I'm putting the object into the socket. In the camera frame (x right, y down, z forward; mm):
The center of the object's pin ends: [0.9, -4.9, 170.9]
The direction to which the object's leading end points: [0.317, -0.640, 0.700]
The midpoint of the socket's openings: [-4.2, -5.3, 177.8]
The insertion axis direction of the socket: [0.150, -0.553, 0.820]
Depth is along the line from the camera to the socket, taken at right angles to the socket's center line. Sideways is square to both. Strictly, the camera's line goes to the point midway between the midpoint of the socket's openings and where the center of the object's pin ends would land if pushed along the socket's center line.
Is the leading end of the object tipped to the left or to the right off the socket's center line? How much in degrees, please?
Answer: Right, 8°
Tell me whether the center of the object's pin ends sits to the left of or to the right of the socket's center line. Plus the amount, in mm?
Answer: Right, 4.8 mm
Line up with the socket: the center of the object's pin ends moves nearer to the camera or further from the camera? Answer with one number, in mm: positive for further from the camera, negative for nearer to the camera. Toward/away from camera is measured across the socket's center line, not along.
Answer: +4.9
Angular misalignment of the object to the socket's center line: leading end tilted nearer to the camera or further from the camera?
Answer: Nearer
